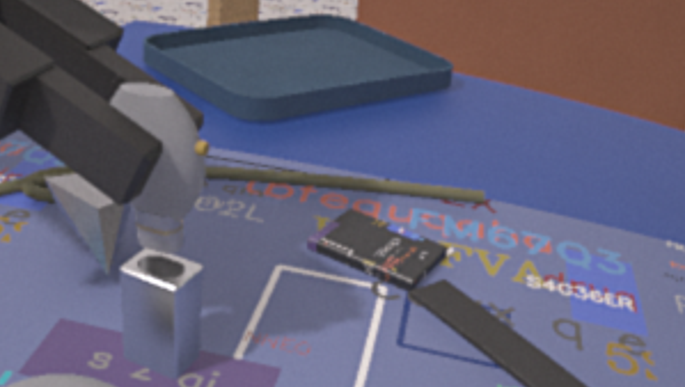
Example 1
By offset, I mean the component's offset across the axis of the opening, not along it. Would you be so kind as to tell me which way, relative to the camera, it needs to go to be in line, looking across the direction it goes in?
Toward the camera
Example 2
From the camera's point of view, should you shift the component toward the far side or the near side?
The near side
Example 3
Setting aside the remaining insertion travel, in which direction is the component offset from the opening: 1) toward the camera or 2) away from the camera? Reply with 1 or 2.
2
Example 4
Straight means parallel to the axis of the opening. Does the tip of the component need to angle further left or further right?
Further left
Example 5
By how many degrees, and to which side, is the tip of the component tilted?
4° to the right
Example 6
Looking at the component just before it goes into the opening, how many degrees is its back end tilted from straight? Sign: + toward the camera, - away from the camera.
+5°
